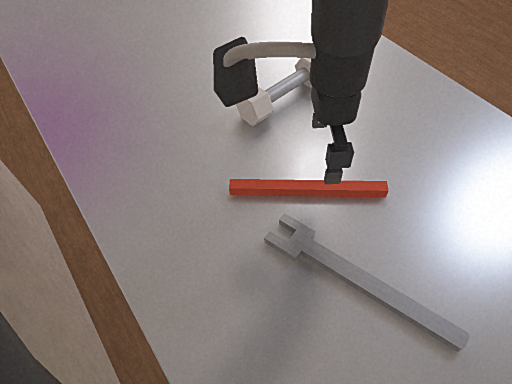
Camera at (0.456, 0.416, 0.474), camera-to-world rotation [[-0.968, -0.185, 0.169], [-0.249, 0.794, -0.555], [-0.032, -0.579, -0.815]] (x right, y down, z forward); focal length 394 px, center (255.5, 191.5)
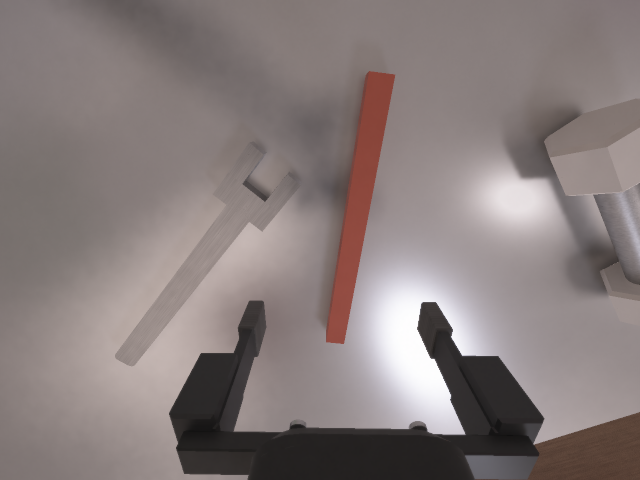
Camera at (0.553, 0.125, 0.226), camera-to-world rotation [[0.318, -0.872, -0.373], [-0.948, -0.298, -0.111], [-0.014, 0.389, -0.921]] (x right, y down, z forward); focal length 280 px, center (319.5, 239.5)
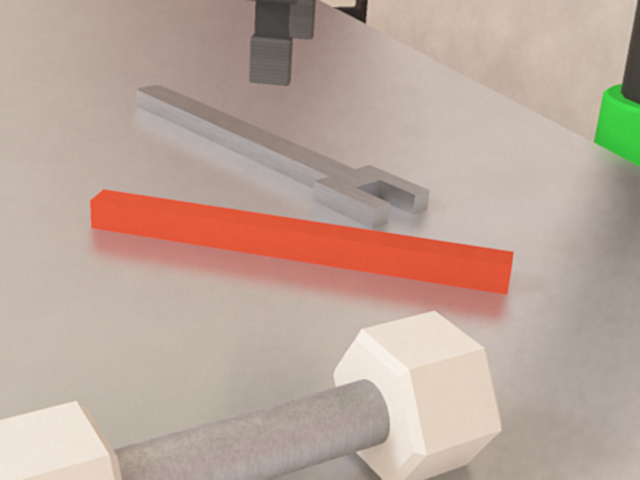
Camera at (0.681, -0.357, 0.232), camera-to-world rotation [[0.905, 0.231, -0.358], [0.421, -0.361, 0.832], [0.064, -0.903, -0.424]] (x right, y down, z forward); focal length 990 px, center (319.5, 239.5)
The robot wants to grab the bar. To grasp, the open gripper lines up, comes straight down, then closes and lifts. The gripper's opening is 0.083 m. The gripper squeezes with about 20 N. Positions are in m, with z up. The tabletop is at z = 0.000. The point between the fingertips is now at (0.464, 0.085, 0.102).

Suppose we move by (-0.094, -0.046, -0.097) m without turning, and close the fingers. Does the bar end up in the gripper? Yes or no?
Yes

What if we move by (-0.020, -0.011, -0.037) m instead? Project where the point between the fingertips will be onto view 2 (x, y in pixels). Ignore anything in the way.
(343, 307)

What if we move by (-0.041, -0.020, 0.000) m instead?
(349, 376)

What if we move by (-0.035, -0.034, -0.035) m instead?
(366, 335)
